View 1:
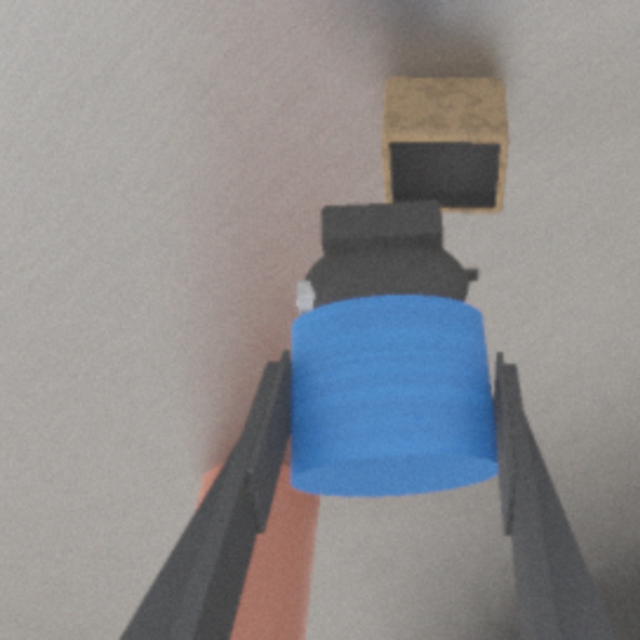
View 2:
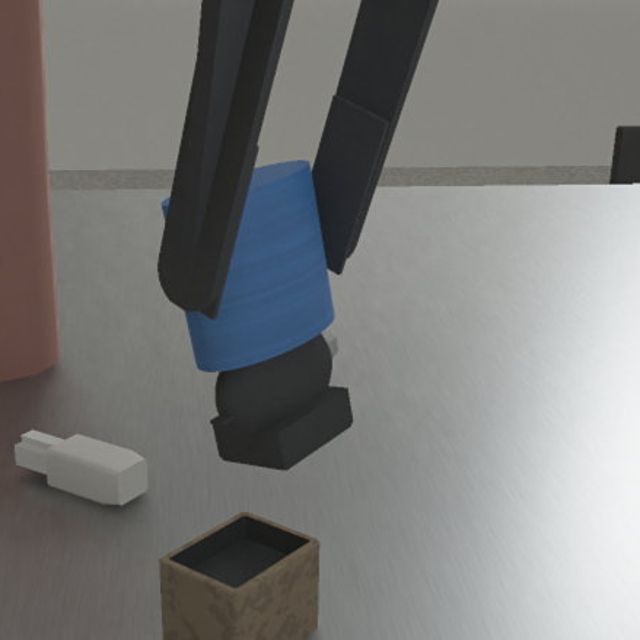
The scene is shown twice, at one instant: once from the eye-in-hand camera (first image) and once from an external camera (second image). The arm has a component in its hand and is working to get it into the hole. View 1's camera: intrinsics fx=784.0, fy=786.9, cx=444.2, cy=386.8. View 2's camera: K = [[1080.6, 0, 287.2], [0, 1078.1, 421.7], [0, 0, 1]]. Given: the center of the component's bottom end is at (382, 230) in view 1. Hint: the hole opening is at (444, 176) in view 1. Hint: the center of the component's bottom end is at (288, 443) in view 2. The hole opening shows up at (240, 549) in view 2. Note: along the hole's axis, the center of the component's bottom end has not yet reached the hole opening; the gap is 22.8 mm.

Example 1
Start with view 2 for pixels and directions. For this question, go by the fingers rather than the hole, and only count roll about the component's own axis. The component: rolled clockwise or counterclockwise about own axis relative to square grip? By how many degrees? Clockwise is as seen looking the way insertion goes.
0 degrees
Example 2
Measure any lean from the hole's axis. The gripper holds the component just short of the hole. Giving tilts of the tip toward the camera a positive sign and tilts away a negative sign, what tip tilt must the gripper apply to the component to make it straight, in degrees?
-2°
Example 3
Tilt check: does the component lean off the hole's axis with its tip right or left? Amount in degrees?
Right, 10 degrees
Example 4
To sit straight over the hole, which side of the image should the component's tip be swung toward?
Left
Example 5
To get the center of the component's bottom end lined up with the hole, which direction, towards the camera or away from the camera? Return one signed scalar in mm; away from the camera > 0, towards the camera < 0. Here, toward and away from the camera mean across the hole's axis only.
-9.5
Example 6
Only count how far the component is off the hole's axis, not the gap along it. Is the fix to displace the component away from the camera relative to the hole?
No
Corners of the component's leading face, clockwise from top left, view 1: (323, 206), (437, 200), (436, 252), (332, 257)
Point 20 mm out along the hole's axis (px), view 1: (444, 230)
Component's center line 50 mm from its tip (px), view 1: (393, 426)
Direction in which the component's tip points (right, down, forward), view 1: [-0.08, -0.89, 0.45]
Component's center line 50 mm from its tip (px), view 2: (247, 232)
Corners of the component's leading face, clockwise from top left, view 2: (222, 460), (289, 418), (351, 426), (286, 471)
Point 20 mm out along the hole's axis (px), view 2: (239, 472)
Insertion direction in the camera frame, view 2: [-0.01, 0.92, 0.40]
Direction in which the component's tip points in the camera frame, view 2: [0.17, 0.92, 0.36]
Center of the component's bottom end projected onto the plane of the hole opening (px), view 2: (287, 529)
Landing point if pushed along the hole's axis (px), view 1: (387, 167)
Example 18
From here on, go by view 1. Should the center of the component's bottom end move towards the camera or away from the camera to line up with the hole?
Away
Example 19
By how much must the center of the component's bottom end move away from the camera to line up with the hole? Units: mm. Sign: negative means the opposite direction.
1.8
